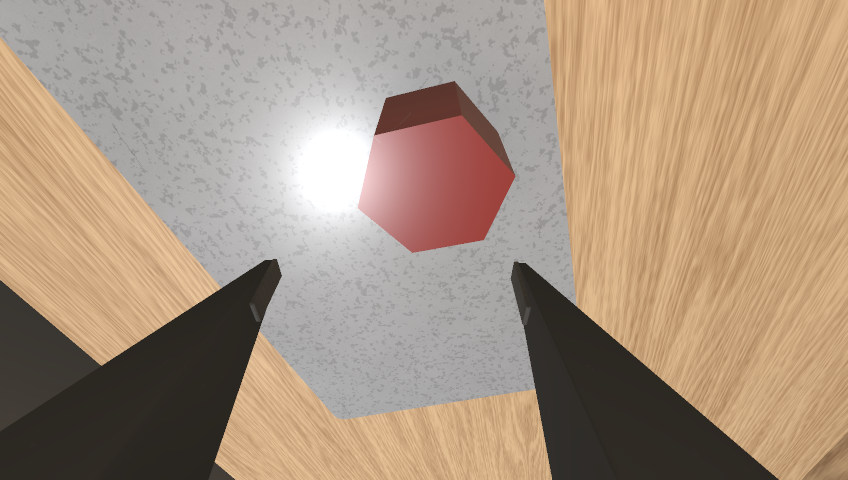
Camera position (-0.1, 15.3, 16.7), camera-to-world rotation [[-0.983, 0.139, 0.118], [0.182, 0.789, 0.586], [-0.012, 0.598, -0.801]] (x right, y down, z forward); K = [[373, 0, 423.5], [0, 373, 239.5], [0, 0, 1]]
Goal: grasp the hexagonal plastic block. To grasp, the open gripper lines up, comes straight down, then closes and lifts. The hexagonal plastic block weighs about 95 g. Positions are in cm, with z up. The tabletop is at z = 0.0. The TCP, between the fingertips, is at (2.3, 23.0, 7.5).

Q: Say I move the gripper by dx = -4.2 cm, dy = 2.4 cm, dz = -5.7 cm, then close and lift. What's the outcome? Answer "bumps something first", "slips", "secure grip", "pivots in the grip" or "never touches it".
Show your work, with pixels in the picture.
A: Open fingertips: (422, 214) and (583, 215)
Their height above the table: 1.8 cm
Way in: a finger hits the hexagonal plastic block at (421, 240).
Answer: bumps something first

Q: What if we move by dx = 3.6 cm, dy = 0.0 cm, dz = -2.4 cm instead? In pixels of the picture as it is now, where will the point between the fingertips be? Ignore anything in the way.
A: (311, 238)

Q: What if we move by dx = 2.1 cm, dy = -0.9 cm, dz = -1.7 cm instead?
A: (335, 225)
